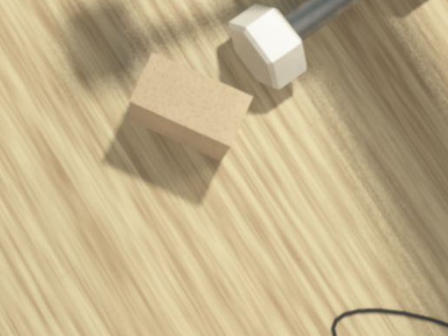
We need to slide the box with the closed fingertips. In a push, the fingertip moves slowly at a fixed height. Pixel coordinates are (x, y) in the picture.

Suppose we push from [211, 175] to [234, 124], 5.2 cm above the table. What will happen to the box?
It slides, and turns counterclockwise by about 30° (seen from above).
